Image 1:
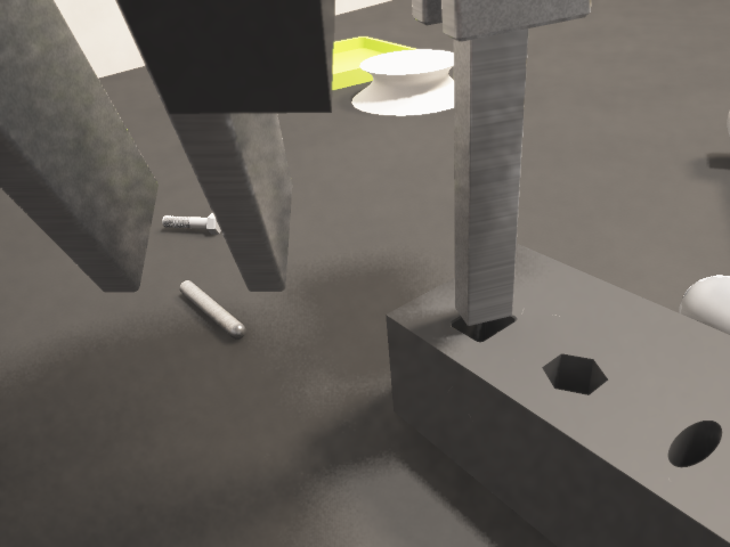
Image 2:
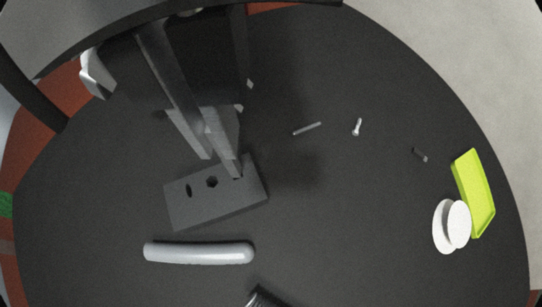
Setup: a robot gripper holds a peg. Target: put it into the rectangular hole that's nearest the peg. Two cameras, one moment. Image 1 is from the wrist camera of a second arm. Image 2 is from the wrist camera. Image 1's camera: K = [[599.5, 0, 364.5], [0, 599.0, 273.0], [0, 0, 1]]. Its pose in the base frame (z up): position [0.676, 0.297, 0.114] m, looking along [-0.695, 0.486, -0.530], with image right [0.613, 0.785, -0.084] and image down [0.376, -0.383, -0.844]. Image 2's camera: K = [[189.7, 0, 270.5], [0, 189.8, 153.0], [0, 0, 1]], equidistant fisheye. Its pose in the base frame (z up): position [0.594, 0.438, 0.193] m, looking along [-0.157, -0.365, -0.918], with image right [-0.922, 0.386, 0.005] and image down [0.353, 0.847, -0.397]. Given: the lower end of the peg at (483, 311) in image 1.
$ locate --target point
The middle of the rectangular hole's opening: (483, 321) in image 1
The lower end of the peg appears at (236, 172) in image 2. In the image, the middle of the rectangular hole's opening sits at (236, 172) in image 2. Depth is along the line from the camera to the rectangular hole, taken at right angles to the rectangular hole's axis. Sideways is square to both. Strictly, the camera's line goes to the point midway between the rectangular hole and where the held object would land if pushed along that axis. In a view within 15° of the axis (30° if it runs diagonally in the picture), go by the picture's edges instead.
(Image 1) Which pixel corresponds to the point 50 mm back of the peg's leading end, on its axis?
(488, 85)
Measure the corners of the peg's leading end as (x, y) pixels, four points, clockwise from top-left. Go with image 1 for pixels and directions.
(454, 306), (497, 296), (513, 315), (468, 326)
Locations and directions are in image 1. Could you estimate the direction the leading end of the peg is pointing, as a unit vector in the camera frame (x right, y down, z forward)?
[0.08, 0.84, 0.53]
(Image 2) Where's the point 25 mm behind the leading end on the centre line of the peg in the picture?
(231, 162)
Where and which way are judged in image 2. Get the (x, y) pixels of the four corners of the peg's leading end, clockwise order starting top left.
(233, 166), (241, 166), (240, 177), (232, 177)
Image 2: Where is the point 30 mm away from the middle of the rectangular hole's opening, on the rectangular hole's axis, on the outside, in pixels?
(229, 160)
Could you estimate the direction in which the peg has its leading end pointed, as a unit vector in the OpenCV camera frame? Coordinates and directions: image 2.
[-0.01, 0.40, 0.92]
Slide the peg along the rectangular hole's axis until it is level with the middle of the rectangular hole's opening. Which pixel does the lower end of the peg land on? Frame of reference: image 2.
(237, 172)
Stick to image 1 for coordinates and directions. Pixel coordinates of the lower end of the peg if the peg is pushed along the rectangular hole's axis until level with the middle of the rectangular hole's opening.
(483, 318)
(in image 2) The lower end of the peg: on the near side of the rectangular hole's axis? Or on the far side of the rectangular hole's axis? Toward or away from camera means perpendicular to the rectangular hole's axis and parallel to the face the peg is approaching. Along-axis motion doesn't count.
Near side
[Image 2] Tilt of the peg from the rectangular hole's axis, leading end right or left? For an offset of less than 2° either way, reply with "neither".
neither
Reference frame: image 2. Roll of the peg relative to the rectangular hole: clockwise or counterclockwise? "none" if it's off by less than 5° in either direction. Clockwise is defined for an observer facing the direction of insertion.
Clockwise
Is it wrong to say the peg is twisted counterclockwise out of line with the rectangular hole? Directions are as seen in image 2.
Yes
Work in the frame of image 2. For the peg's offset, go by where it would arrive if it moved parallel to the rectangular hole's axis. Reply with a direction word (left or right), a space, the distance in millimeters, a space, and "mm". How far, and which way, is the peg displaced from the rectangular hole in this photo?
right 1 mm
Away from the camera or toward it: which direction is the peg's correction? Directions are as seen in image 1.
Toward the camera.
